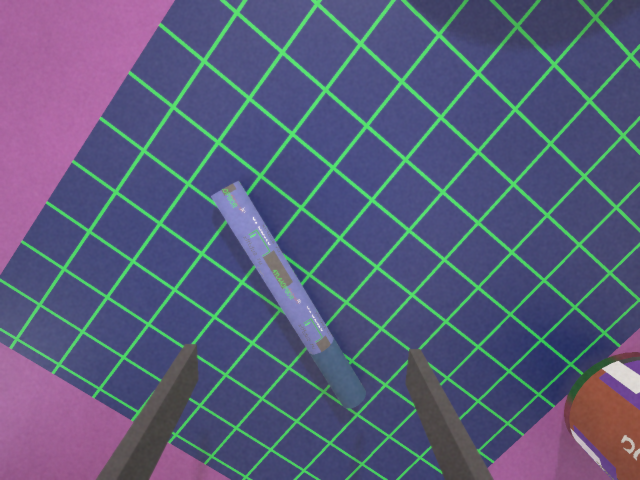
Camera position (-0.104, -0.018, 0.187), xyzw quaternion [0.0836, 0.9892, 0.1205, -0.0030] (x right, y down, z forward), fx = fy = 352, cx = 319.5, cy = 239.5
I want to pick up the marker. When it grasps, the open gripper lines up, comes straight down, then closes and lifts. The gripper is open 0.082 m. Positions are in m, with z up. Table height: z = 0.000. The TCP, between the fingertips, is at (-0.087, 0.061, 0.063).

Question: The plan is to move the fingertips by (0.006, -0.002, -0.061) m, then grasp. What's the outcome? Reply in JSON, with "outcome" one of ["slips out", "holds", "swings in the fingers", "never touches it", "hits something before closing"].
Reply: {"outcome": "holds"}

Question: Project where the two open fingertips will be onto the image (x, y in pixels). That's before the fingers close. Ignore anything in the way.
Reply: (221, 296) and (367, 300)

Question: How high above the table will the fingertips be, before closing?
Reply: 0.002 m

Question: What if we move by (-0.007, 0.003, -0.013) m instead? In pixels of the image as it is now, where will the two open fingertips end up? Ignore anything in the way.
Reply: (226, 346) and (415, 350)

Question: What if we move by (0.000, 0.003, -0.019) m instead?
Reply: (213, 342) and (396, 346)

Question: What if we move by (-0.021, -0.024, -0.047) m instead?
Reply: (255, 258) and (417, 263)

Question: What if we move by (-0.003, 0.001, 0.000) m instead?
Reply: (207, 361) and (414, 365)

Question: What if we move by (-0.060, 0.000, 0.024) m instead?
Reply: (359, 373) and (606, 378)

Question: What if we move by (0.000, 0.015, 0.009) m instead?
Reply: (201, 409) and (416, 412)

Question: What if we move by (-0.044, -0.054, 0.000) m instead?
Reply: (282, 206) and (510, 214)
